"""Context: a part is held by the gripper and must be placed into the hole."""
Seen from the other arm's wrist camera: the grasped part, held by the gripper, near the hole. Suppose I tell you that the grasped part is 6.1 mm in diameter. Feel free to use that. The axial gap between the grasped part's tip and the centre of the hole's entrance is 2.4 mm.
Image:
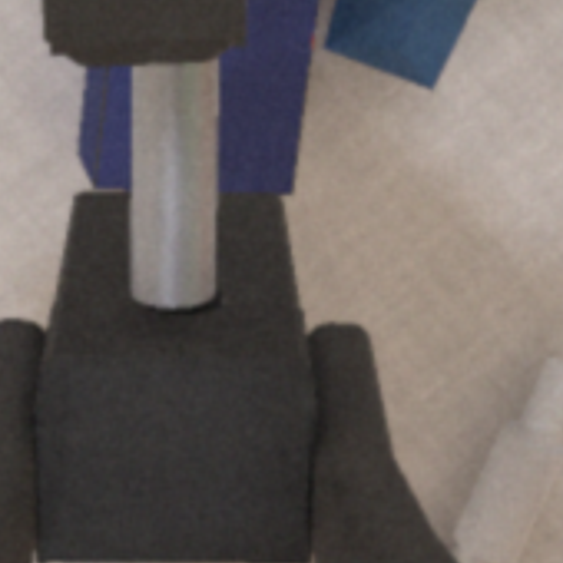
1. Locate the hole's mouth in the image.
(182, 295)
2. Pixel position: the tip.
(172, 291)
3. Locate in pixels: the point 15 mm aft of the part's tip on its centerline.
(175, 92)
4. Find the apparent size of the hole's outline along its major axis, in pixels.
85 px
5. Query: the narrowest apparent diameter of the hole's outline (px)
35 px
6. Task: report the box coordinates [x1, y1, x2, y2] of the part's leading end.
[131, 276, 214, 307]
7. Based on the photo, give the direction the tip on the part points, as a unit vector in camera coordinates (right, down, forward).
[-0.01, 0.98, 0.19]
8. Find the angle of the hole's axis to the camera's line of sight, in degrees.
66°
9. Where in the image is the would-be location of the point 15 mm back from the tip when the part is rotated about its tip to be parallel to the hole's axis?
(175, 95)
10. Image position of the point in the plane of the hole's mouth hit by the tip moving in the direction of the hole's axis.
(172, 321)
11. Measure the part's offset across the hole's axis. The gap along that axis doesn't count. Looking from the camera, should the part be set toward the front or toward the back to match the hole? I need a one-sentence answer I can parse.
It should be set toward the back.
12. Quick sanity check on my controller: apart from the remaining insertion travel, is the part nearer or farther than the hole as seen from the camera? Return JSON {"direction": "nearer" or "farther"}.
{"direction": "nearer"}
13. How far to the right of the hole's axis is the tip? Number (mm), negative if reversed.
-0.7
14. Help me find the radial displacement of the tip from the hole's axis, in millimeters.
4.7 mm
